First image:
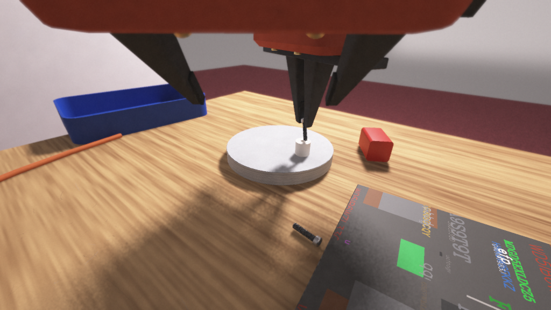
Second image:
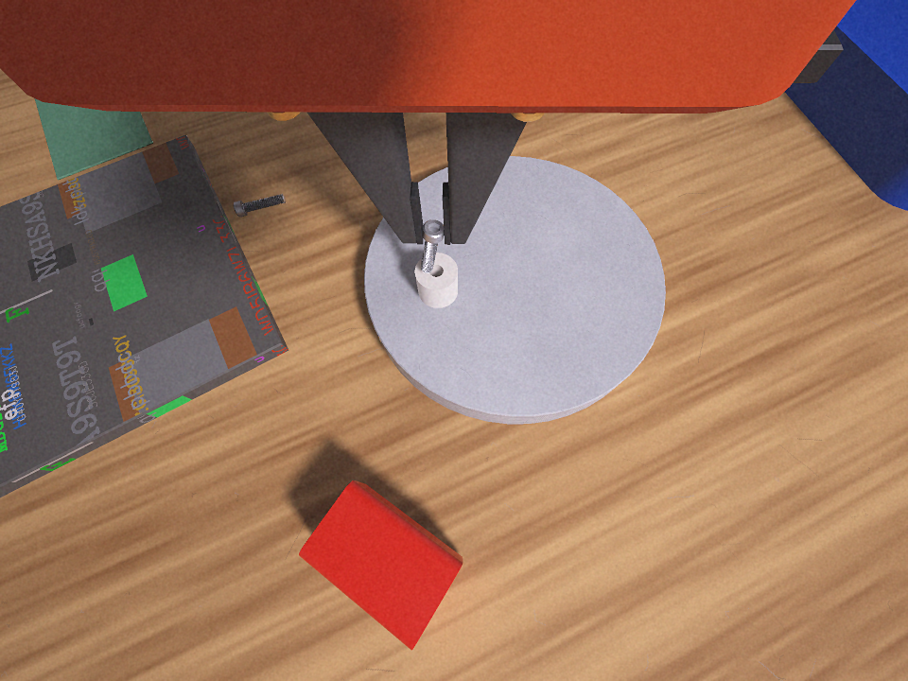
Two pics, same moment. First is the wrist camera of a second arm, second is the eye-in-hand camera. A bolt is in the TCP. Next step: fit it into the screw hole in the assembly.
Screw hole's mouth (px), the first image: [303, 141]
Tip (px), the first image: [305, 140]
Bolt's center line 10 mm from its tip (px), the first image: [304, 129]
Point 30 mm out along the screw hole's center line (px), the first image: [305, 109]
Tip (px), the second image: [426, 268]
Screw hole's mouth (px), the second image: [436, 270]
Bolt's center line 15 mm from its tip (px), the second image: [432, 238]
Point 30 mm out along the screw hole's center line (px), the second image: [430, 208]
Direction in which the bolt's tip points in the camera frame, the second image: [-0.16, 0.42, 0.89]
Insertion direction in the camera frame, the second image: [0.01, 0.39, 0.92]
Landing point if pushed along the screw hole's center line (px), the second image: [427, 271]
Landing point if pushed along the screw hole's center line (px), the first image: [305, 142]
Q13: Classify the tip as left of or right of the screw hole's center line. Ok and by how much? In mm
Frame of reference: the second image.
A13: Left, 3 mm
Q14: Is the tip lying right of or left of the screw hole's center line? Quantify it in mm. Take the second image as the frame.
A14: Left, 3 mm
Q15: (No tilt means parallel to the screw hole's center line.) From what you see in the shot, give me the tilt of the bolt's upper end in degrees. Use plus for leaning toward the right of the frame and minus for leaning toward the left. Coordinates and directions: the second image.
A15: 10.1°
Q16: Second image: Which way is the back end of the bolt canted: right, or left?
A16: It's canted right.
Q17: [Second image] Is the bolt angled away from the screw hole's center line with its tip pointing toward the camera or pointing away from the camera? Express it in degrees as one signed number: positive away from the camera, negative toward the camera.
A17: -0.8
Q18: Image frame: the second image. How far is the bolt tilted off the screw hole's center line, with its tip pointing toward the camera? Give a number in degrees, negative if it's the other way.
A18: 0.8
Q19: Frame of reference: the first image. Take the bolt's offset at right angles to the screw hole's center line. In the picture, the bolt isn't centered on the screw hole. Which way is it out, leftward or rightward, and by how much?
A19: Rightward, 2 mm
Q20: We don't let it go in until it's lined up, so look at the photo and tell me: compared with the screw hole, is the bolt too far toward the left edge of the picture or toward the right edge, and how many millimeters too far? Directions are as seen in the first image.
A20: Toward the right edge, 2 mm
